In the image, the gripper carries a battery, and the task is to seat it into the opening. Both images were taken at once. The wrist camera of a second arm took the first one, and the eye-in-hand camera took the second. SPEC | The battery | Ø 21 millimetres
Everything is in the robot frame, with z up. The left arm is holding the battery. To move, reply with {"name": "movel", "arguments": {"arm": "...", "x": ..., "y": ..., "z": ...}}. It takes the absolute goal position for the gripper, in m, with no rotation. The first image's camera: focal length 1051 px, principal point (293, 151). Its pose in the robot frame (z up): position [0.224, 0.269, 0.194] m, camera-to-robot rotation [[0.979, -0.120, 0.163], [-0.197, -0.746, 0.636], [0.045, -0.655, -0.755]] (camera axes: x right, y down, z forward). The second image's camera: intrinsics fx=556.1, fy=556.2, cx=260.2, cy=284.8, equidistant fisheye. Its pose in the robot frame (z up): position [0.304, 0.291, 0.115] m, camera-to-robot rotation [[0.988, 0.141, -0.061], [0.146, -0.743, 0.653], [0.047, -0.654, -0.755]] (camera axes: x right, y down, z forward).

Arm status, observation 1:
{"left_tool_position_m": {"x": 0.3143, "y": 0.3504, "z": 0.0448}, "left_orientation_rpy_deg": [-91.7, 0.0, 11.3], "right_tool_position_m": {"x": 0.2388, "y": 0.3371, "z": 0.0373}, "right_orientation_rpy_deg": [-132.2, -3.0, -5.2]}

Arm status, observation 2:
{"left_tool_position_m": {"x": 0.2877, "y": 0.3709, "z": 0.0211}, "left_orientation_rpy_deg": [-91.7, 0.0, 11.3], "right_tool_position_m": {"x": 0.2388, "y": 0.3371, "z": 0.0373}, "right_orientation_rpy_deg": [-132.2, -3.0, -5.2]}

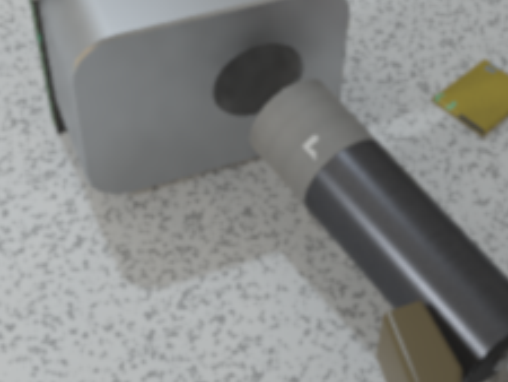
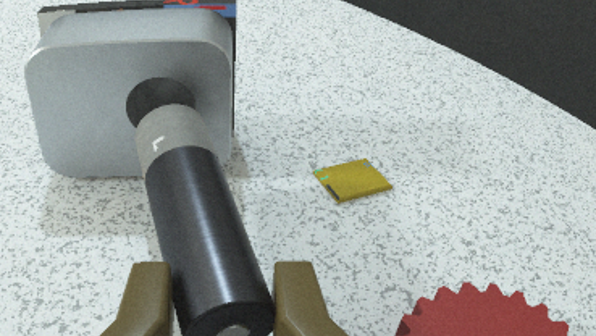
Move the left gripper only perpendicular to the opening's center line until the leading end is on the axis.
{"name": "movel", "arguments": {"arm": "left", "x": 0.2844, "y": 0.3702, "z": 0.0242}}
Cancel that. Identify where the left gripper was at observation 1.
{"x": 0.3143, "y": 0.3504, "z": 0.0448}
